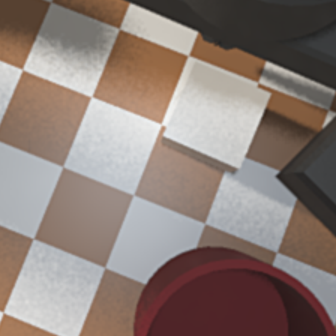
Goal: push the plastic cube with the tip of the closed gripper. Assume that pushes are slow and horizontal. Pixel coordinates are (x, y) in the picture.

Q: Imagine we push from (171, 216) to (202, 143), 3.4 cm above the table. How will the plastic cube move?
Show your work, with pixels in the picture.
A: In the picture, it goes mostly up.
The center of mass is at (213, 119). Projected to the push's height, it's at (216, 115).
The push's line passes through the center of mass.
Pushing up, through the center of mass, slides it with almost no turn.
Answer: It slides along with almost no turn.
